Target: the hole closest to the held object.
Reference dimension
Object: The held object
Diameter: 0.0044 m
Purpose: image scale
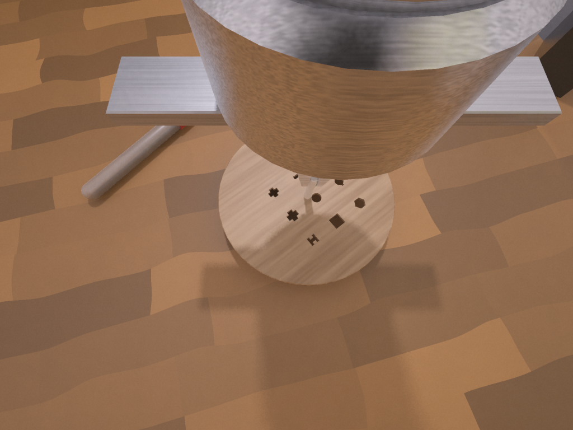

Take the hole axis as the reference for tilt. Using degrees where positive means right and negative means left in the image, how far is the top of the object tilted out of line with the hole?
3°
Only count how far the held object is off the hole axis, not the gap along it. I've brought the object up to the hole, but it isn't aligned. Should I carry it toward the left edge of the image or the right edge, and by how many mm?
The right edge, 5.7 mm
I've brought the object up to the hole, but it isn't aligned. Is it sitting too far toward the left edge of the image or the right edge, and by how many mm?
The left edge, 5.7 mm
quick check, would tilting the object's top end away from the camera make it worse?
no
